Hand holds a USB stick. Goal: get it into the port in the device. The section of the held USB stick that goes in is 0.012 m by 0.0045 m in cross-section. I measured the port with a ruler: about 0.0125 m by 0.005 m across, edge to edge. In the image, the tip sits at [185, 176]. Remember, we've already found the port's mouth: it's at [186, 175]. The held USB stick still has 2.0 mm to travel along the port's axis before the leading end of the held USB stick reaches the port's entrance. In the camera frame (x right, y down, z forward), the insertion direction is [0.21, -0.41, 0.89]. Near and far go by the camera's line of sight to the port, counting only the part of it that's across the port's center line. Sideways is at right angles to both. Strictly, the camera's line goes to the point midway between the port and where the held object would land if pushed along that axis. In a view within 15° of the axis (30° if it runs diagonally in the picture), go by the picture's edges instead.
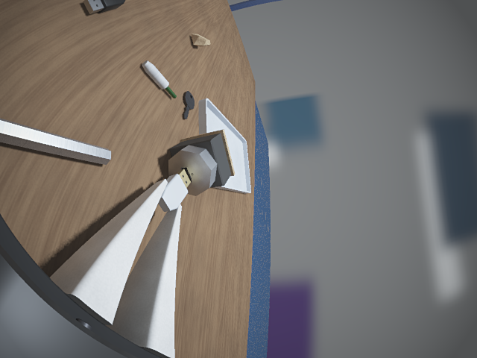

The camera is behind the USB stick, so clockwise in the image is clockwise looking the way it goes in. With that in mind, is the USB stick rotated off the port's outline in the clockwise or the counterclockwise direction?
It's rotated off in the counterclockwise direction.
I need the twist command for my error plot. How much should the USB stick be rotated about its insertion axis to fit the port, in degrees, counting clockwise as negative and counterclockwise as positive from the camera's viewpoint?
-7°
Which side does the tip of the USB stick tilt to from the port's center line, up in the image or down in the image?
up
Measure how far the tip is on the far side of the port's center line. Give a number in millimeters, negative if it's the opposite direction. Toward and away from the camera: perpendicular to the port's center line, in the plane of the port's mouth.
0
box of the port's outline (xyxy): [181, 167, 191, 182]
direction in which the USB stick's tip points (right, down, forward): [0.18, -0.50, 0.85]
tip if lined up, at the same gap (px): [185, 176]
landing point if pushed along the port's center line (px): [186, 175]
